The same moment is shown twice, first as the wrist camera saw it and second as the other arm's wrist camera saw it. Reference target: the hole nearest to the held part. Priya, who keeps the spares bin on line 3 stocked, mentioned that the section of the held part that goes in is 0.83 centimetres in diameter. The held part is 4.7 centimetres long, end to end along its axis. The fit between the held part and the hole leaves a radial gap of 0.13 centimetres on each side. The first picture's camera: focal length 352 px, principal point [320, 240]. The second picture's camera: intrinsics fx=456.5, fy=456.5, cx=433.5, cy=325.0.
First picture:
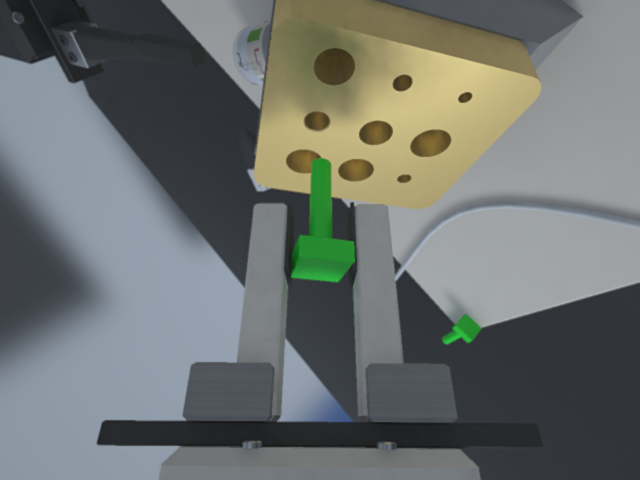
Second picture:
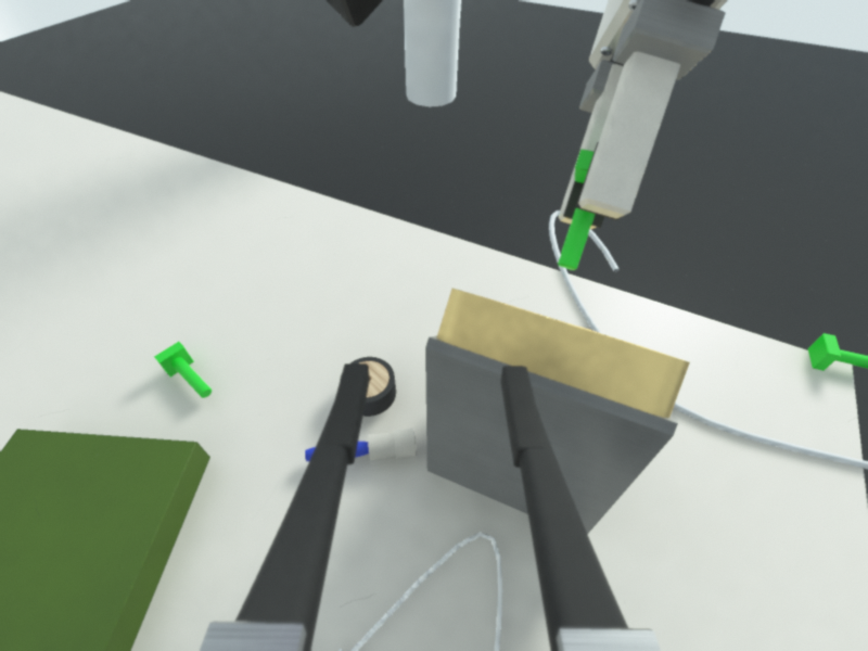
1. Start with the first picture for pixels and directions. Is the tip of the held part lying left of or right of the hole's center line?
Right
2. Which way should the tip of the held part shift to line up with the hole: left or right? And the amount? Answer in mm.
Left, 2 mm
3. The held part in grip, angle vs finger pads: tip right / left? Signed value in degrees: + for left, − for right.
0
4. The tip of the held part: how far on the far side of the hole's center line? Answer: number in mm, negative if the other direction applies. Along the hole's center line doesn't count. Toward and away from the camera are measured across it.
0
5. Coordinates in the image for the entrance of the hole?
[317, 122]
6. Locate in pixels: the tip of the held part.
[321, 163]
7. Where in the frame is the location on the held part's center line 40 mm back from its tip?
[320, 251]
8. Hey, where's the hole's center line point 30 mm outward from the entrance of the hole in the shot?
[316, 177]
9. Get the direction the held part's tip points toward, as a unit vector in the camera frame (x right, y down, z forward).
[0.01, -0.89, 0.46]
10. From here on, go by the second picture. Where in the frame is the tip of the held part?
[566, 267]
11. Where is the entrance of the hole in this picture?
[550, 318]
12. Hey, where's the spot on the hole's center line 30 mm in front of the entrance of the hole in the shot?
[572, 251]
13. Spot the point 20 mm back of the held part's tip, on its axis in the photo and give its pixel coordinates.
[581, 223]
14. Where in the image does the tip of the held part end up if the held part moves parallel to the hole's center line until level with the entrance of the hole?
[549, 317]
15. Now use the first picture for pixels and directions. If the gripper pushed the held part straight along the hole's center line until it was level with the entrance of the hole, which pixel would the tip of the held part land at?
[321, 122]
